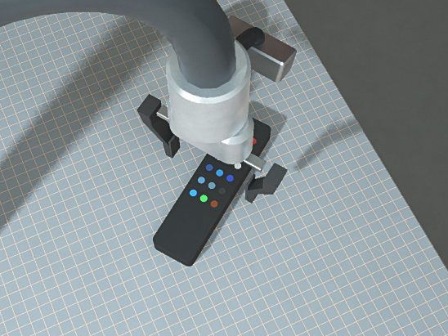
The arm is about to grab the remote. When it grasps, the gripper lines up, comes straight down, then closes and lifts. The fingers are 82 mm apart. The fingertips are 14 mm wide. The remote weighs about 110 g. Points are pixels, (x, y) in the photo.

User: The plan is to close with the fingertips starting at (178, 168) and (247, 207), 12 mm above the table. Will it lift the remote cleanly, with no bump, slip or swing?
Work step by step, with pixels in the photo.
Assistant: Way in: clear.
The fingers overlap it by 6 mm from their tips.
Width at the pads: 44 mm
Once gripped, the pads press on it head-on.
Weight: about 110 g
Center of mass: (213, 186), 4 mm horizontally from the middle of where it's gripped
The pads can hold that.
Answer: Yes
